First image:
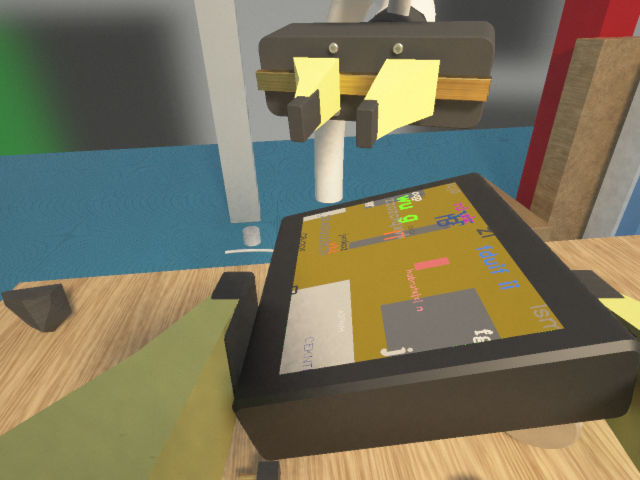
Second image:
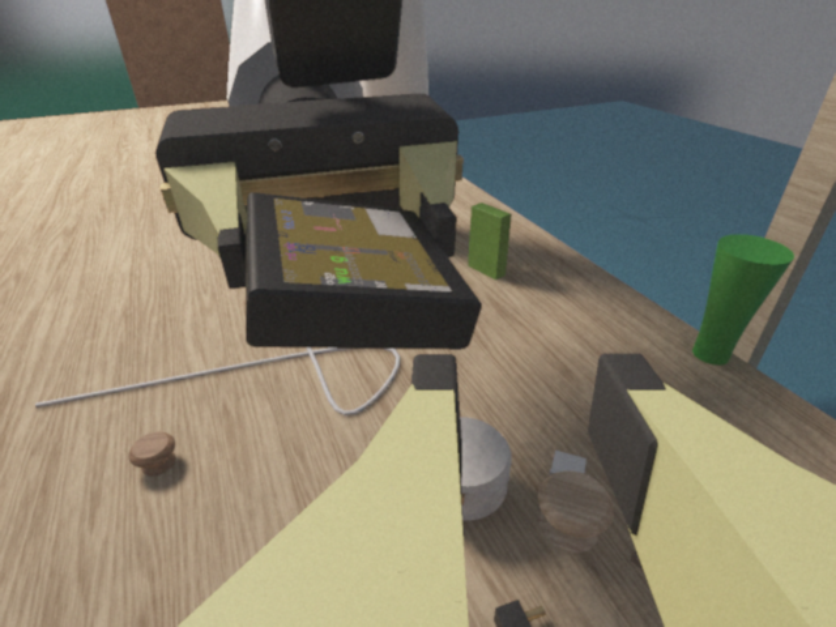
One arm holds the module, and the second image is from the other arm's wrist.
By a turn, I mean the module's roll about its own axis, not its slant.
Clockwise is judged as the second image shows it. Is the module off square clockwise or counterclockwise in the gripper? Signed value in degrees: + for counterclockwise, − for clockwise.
-14
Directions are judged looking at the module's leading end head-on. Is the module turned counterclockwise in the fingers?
No
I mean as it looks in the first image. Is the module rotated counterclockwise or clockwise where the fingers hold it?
Counterclockwise
